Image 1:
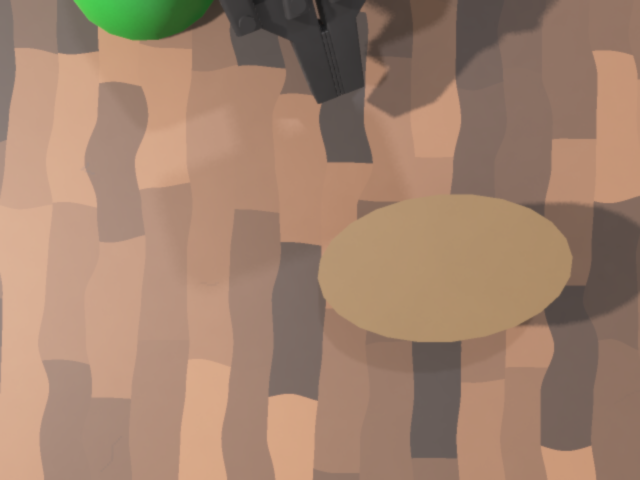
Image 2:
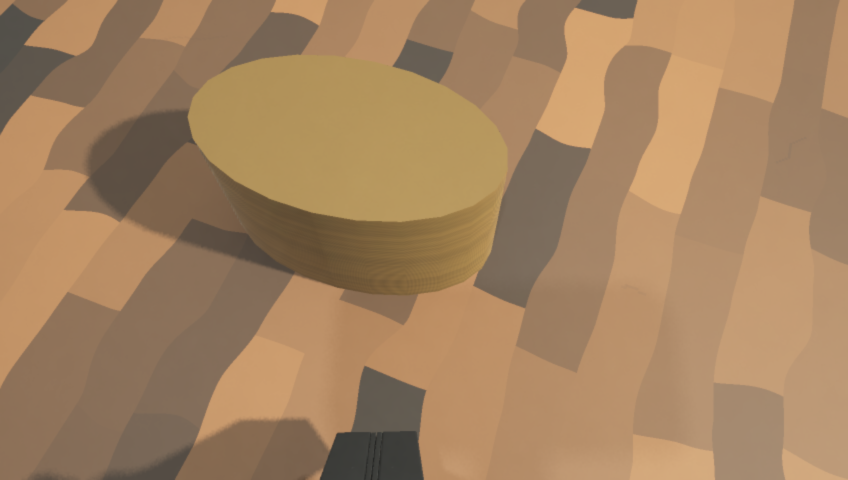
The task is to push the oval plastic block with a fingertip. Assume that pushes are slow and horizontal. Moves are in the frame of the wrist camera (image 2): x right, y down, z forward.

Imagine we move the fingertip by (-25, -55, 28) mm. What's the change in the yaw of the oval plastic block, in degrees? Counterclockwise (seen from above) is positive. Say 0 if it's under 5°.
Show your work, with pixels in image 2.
The push goes from (377, 453) to (285, 196).
In image 2, it goes mostly up.
The center of mass is at (354, 181).
The push's line passes left of the center of mass.
Pushing up, left of the center of mass, turns it clockwise.
Answer: -24
